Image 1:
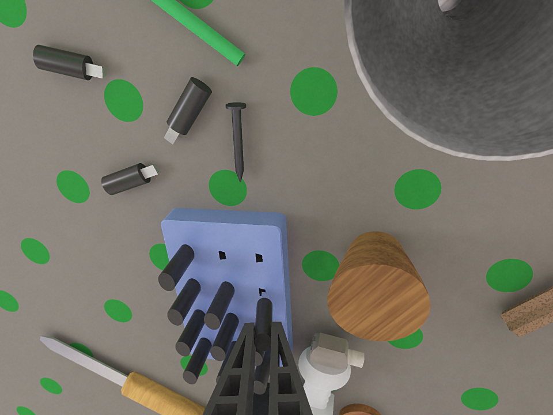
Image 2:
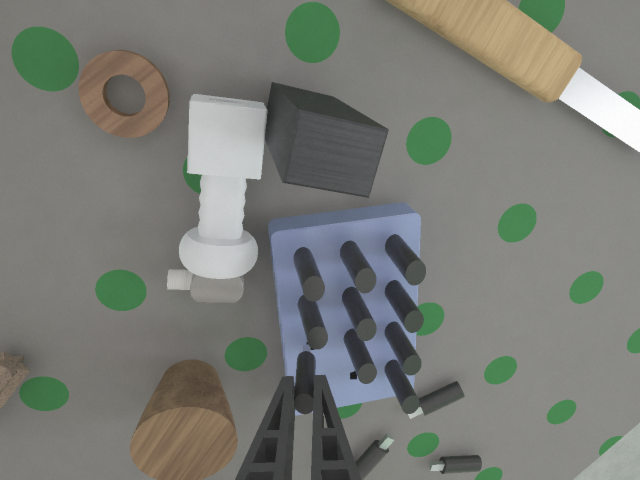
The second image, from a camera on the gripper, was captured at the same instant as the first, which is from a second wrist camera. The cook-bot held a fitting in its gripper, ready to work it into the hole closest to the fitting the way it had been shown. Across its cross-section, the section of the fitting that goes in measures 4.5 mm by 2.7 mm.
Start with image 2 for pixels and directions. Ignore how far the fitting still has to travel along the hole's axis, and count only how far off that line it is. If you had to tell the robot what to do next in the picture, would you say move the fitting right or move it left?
I'd say move it right.
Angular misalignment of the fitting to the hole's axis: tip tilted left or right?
right
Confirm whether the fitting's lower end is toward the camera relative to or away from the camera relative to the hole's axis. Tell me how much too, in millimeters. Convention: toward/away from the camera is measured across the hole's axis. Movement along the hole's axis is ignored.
toward, 0.4 mm
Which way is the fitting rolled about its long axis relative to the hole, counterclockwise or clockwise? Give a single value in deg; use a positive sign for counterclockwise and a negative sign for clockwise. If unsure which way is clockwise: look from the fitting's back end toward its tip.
0
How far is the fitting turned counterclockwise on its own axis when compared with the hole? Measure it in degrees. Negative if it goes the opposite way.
0
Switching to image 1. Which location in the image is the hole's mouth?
[262, 292]
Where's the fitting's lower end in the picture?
[265, 295]
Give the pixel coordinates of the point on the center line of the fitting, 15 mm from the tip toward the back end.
[264, 319]
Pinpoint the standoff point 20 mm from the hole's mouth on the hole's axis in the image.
[251, 324]
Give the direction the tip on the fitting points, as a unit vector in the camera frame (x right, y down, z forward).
[0.00, -0.45, 0.89]
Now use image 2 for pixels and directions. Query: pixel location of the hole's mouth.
[310, 345]
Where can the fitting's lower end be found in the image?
[306, 348]
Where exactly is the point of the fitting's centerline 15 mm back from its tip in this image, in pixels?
[305, 376]
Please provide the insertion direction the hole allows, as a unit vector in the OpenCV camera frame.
[-0.19, -0.41, 0.89]
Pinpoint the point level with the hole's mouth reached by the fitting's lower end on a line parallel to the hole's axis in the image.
[306, 345]
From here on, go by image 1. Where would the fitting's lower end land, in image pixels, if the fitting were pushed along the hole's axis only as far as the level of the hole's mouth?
[265, 293]
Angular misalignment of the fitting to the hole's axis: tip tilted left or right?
left
